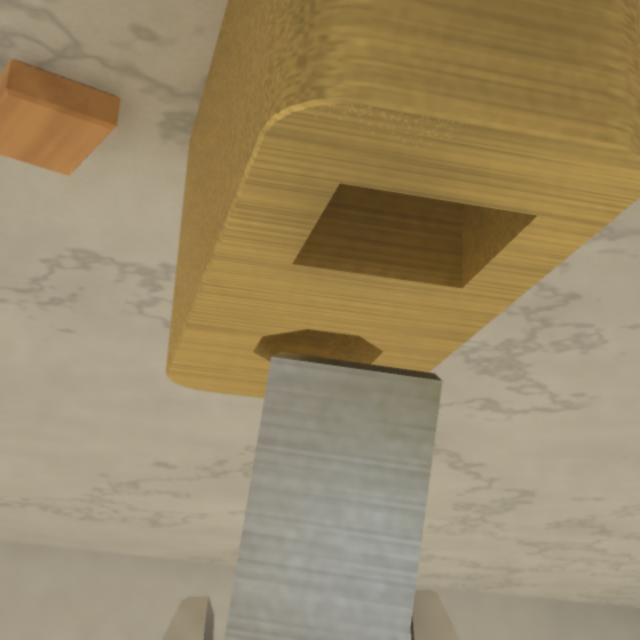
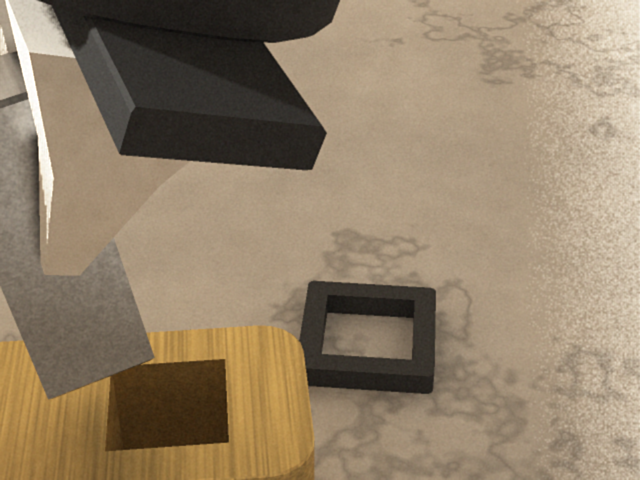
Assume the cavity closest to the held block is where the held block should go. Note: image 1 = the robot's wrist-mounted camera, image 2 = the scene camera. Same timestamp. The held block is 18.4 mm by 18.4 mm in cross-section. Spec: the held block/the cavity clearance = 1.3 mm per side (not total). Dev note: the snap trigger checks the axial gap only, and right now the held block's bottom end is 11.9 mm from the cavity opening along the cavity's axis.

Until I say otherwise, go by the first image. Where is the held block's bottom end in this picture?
(359, 374)

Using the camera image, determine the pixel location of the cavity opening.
(407, 241)

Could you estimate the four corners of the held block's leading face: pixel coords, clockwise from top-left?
(281, 351), (435, 373), (428, 395), (293, 375)

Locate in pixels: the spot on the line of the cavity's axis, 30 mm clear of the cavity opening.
(402, 516)

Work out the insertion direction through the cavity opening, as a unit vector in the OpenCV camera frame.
[0.04, -0.93, 0.36]

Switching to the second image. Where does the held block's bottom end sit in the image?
(91, 352)

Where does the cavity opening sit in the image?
(167, 403)

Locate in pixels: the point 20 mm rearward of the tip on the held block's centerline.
(56, 258)

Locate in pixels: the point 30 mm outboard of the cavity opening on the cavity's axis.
(153, 271)

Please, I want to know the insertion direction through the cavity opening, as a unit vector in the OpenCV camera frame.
[0.00, 0.80, 0.60]

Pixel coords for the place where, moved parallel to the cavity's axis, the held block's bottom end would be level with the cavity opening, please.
(100, 401)

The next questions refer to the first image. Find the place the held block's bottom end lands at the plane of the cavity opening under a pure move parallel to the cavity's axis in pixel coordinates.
(362, 279)

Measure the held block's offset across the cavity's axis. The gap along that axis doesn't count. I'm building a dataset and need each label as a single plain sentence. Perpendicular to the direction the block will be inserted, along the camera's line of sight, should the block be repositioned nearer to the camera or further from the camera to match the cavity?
It should be repositioned nearer to the camera.

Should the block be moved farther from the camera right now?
No

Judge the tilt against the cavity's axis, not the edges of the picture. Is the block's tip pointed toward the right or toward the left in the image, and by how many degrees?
Toward the right, 6.6°

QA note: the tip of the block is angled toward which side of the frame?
Right

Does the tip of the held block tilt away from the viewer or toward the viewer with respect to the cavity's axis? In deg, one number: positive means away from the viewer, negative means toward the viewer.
-8.5

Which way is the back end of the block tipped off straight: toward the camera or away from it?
The back end is tipped away from the camera.

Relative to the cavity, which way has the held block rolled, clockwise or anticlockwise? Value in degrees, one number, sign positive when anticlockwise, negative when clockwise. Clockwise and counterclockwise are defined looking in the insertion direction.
16.8

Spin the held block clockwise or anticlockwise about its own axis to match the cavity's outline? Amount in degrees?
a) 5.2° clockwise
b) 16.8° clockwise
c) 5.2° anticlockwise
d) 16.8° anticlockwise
b
